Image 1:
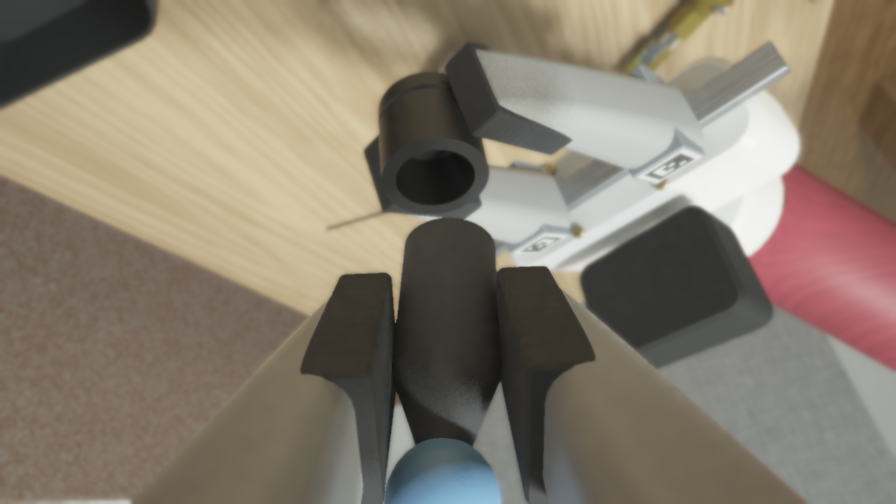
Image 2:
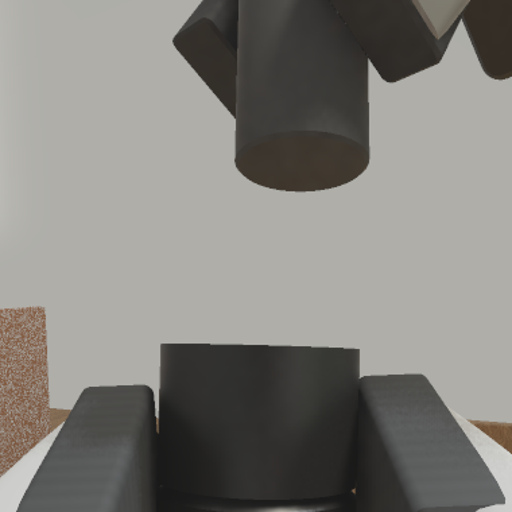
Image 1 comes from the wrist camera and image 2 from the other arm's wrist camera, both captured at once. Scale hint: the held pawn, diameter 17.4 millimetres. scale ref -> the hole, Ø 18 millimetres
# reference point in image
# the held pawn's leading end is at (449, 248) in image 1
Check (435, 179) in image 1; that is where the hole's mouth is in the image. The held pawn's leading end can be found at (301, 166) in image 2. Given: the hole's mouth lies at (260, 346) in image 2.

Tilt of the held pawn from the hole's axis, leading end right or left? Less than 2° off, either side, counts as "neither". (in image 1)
Right

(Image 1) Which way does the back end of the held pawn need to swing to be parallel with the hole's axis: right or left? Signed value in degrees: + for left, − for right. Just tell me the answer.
-7.3

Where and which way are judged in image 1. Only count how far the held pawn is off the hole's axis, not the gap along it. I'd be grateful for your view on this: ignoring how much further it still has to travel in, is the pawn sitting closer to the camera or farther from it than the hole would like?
closer

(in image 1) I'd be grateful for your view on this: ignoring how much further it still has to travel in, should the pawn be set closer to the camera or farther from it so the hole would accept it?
farther

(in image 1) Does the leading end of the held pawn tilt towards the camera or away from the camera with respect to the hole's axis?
Away

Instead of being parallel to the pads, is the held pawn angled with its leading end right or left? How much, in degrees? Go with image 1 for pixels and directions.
Right, 3.6°

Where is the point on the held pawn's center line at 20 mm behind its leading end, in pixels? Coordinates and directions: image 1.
(447, 338)

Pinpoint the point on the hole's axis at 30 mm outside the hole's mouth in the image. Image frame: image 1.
(451, 293)

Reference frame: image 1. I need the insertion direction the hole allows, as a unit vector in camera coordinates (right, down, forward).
[-0.11, -0.81, 0.58]

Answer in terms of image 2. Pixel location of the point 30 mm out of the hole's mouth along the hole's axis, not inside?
(266, 106)

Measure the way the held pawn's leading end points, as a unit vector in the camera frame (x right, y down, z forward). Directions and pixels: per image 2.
[-0.02, 0.98, -0.20]

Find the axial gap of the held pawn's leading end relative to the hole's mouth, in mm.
23.5 mm

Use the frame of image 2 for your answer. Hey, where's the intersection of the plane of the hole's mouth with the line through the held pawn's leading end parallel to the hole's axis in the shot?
(297, 348)

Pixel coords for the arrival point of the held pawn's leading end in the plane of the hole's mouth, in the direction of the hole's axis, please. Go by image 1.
(437, 160)
